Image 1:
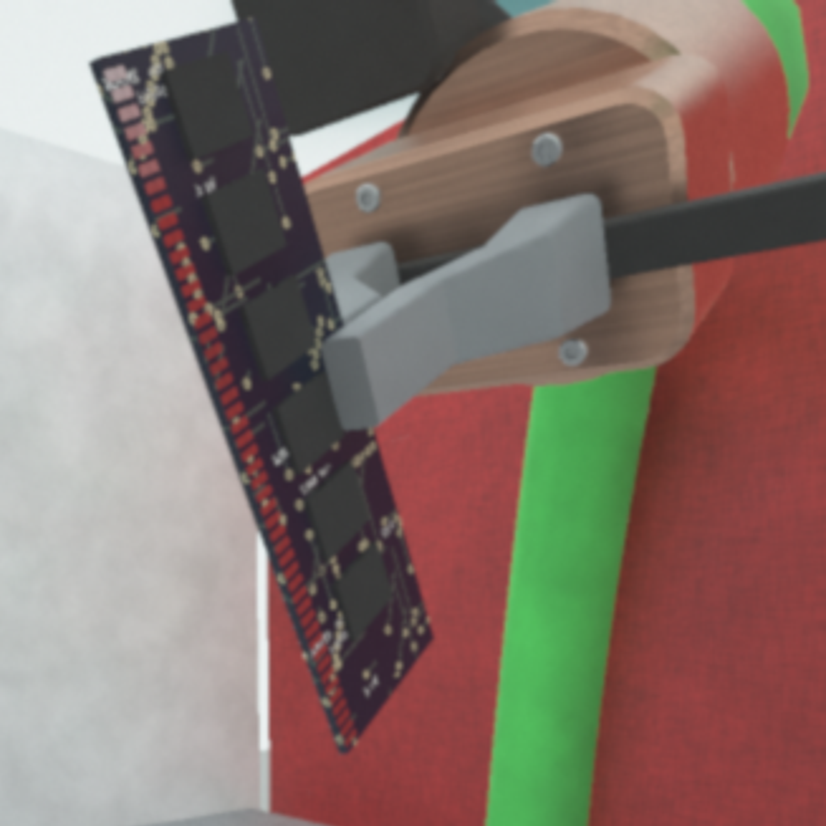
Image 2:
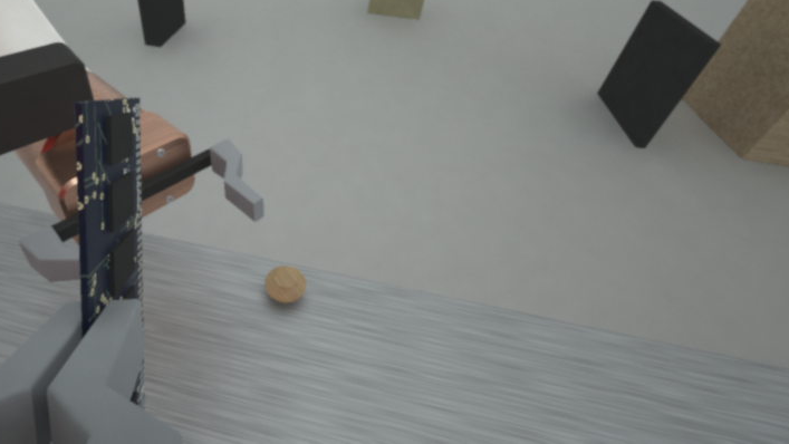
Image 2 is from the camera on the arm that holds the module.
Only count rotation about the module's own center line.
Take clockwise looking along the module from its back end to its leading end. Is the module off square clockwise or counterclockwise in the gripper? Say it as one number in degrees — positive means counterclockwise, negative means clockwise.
-2.9

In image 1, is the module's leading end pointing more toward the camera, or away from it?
Toward

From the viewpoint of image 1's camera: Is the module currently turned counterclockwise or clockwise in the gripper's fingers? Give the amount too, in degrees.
2.9° counterclockwise

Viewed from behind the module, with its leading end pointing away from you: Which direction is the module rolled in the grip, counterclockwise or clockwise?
Clockwise
